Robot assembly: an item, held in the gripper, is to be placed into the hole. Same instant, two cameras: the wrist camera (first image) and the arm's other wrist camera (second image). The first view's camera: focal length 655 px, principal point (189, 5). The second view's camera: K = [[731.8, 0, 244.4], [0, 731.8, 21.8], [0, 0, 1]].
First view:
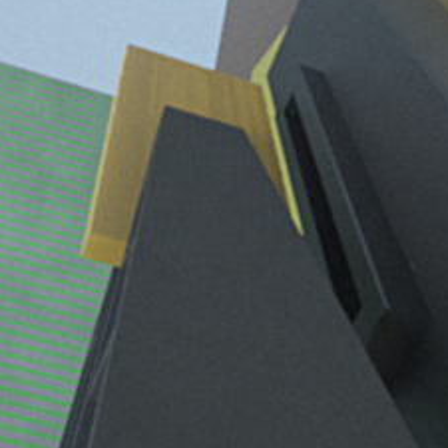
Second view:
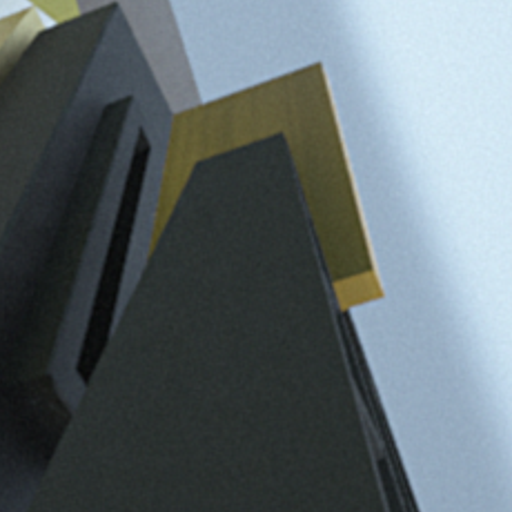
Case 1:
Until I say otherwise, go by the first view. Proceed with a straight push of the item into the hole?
Yes. It's lined up and straight, so push it straight in.
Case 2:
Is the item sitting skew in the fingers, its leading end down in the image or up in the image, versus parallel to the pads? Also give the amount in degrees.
0°
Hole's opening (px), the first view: (312, 184)
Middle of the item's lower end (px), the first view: (276, 173)
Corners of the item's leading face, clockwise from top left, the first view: (262, 85), (310, 292), (298, 315), (255, 101)
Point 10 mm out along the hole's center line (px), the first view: (268, 170)
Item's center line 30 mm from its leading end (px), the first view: (137, 132)
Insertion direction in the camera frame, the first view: [0.94, 0.31, 0.12]
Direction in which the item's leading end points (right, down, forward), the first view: [0.94, 0.31, 0.12]
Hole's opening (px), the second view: (123, 230)
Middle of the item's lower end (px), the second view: (162, 213)
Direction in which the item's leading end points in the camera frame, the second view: [-0.93, 0.35, 0.13]
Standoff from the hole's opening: 8.0 mm
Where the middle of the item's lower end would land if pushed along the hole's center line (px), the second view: (122, 227)
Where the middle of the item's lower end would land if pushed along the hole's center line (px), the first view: (311, 184)
